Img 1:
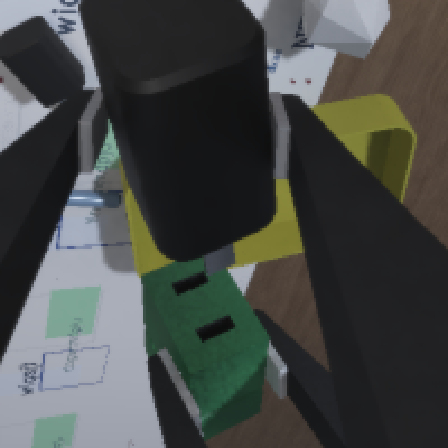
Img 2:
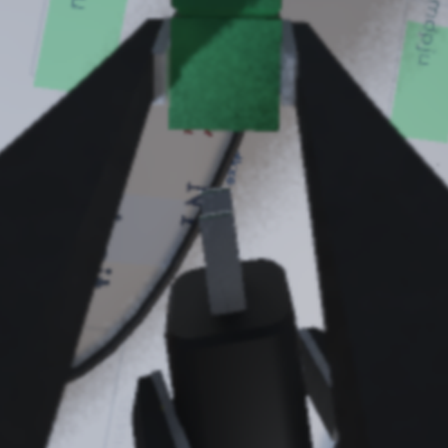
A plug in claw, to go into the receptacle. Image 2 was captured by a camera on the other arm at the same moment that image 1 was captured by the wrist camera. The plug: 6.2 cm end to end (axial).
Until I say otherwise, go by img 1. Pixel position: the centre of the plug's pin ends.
[208, 243]
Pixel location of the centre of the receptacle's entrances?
[202, 304]
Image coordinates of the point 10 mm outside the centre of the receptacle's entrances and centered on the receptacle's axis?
[203, 276]
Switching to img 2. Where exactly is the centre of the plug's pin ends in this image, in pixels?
[215, 200]
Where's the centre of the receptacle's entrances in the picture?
[226, 108]
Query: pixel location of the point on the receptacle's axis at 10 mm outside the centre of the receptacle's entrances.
[225, 161]
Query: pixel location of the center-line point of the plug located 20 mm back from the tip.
[229, 304]
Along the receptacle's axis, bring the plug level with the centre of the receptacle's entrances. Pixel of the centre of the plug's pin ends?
[217, 106]
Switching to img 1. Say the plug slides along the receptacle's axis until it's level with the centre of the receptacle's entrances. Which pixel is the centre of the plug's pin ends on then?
[206, 296]
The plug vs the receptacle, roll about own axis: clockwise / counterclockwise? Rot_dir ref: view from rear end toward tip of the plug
clockwise
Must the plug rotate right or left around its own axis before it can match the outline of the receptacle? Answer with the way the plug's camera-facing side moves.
right
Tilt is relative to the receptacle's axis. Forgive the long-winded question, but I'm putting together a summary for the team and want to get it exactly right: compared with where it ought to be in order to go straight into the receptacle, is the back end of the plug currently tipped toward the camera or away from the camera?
Toward
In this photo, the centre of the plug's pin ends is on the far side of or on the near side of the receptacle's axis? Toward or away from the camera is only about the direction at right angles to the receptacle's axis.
far side
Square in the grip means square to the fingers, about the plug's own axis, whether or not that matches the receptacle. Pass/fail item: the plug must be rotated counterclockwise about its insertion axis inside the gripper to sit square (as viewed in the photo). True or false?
False
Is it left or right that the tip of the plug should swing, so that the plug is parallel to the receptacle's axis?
left
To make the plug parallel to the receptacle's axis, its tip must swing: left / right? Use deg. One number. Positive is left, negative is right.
7
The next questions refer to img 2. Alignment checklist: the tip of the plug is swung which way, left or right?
left
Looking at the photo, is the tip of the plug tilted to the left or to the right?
To the left.
